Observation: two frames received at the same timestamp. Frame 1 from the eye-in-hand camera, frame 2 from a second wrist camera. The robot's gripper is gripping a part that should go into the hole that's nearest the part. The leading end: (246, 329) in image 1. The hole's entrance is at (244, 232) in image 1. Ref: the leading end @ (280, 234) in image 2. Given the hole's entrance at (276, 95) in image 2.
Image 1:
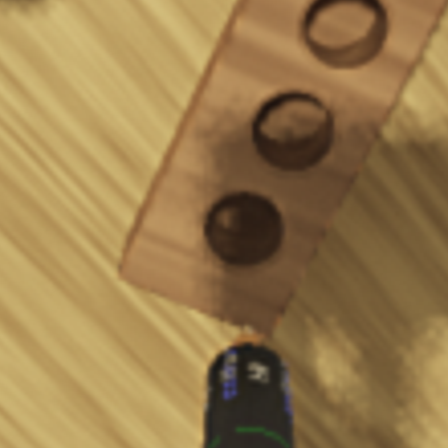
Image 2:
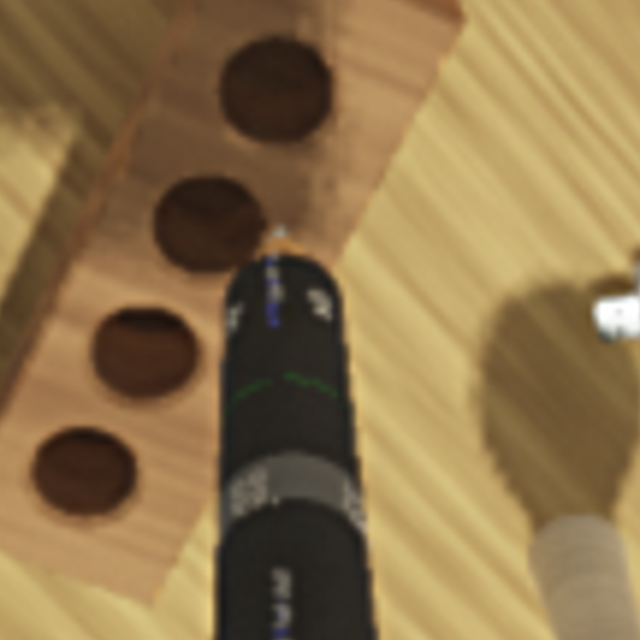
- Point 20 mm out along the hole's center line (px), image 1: (245, 273)
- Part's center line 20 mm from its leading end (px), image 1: (247, 390)
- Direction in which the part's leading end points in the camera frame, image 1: [-0.04, -0.36, 0.93]
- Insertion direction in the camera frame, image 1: [-0.04, -0.36, 0.93]
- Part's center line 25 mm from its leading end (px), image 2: (284, 347)
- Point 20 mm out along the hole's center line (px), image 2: (278, 154)
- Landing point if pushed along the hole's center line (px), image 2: (276, 95)
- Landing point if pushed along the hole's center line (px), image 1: (244, 232)
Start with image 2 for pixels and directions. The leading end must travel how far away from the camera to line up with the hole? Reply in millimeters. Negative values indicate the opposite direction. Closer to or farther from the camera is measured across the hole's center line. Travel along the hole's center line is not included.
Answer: 0.0
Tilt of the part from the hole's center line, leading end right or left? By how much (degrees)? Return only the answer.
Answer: 0°
